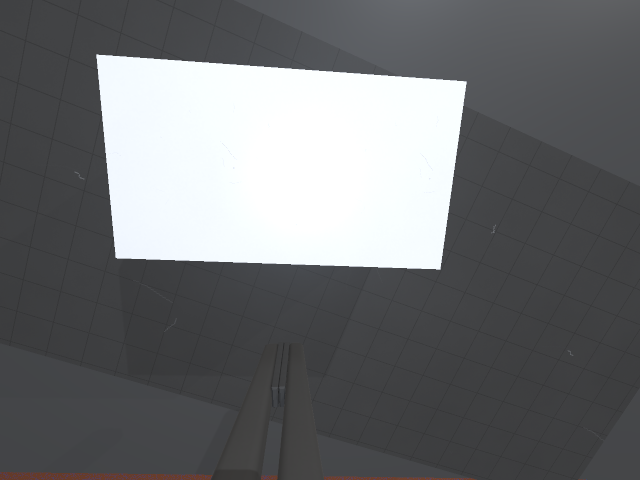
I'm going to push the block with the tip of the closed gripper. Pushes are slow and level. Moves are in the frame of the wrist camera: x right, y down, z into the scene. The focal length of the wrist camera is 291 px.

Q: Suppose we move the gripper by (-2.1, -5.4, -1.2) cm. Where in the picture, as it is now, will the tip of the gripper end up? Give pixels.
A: (222, 214)

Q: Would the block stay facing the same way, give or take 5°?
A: No
